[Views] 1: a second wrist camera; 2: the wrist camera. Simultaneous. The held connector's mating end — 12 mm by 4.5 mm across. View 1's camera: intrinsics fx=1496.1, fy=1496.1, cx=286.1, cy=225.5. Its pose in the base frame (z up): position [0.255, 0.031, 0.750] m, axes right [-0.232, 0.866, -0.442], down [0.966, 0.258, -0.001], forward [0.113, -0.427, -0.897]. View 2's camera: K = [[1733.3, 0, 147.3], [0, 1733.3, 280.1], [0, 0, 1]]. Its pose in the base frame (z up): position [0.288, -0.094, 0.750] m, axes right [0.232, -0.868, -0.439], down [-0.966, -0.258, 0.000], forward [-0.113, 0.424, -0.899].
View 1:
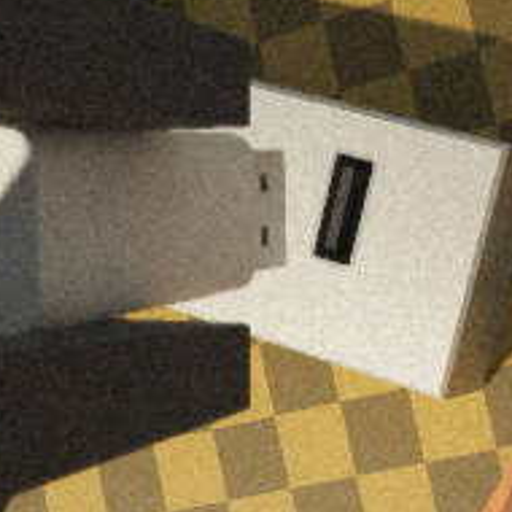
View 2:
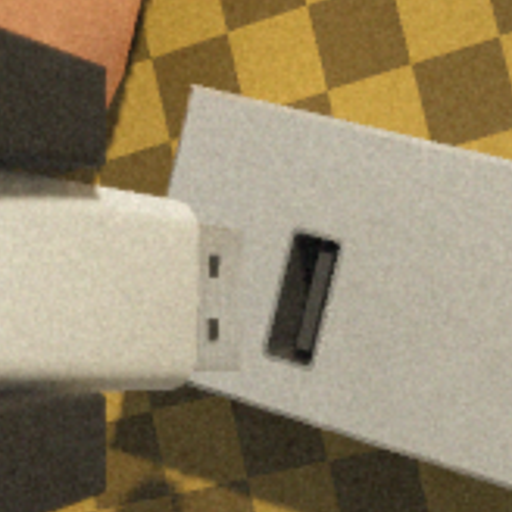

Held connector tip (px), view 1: [266, 208]
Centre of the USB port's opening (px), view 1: [343, 209]
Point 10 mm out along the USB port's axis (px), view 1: [305, 208]
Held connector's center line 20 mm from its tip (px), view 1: [177, 215]
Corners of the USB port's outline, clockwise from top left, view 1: [337, 152], [374, 162], [349, 266], [312, 255]
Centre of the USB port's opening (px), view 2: [302, 298]
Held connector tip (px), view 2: [220, 300]
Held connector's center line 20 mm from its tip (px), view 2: [101, 290]
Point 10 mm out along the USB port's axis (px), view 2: [263, 299]
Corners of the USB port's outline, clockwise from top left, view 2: [295, 230], [341, 243], [309, 367], [265, 353]
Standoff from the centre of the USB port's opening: 19.6 mm
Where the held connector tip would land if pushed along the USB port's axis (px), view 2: [301, 298]
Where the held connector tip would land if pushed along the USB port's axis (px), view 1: [344, 209]
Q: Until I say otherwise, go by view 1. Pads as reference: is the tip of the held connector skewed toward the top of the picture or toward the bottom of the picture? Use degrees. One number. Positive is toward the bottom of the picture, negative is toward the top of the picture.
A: -3
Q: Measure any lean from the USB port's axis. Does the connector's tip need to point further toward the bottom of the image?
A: Yes
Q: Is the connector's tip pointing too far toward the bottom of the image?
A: No
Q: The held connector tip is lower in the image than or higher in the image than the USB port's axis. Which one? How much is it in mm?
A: Lower, 0.1 mm
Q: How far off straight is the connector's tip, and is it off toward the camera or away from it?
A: 3°, away from the camera
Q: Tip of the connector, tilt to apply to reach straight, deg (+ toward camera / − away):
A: 3°
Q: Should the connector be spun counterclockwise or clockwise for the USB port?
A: Clockwise
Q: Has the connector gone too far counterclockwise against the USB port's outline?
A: Yes
